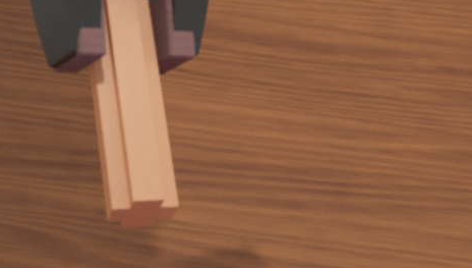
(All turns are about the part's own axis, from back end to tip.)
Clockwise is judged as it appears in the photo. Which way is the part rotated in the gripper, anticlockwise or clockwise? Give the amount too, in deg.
10 degrees anticlockwise
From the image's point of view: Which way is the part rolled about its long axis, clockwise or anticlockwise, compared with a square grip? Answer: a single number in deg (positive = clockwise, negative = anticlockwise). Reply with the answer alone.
-10
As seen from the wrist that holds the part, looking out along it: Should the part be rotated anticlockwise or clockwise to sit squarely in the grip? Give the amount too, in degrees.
10 degrees anticlockwise
